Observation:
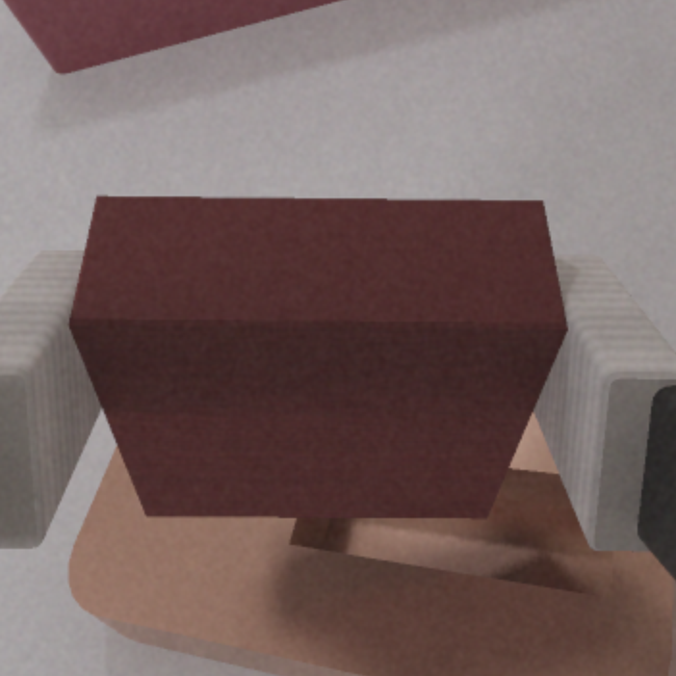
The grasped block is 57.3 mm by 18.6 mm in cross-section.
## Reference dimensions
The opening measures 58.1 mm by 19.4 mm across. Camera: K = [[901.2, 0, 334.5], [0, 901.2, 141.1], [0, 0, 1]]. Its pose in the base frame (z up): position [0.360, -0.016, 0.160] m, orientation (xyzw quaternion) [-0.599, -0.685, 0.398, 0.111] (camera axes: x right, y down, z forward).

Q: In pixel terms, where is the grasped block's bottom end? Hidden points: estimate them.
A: (317, 464)
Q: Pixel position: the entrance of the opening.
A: (447, 513)
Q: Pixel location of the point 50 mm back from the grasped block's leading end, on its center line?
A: (319, 319)
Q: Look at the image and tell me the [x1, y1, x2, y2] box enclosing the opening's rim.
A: [288, 446, 618, 598]
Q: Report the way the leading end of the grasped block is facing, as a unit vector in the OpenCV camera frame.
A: [-0.02, 0.66, 0.75]
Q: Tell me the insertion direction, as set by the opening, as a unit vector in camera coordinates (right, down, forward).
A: [0.32, 0.68, 0.66]
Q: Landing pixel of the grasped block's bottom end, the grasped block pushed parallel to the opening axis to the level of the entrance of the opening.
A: (349, 506)
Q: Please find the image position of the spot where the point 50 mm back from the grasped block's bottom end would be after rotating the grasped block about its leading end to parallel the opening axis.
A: (196, 304)
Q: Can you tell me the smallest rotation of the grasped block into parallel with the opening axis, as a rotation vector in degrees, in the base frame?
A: [21, 1, 0]
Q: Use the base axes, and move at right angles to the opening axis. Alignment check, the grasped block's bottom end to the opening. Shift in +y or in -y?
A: +y
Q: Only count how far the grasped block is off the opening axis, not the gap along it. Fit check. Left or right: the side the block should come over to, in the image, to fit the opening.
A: Right
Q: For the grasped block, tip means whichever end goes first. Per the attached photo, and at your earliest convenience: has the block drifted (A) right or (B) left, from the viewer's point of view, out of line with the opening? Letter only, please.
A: B
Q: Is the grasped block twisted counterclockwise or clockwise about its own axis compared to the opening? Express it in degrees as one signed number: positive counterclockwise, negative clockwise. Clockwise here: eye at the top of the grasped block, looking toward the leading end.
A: 15
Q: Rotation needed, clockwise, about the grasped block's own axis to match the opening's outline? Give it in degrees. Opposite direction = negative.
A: 15
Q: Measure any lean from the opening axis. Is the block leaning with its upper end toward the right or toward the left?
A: Its upper end is leaning toward the right.
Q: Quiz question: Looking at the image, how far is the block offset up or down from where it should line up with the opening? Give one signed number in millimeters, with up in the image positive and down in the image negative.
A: +4.0 mm
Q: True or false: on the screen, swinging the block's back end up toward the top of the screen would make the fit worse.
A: False
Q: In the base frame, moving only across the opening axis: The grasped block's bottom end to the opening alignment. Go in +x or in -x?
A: -x
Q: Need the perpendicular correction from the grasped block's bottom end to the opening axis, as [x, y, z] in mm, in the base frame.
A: [-1.2, 18.9, 0.0]
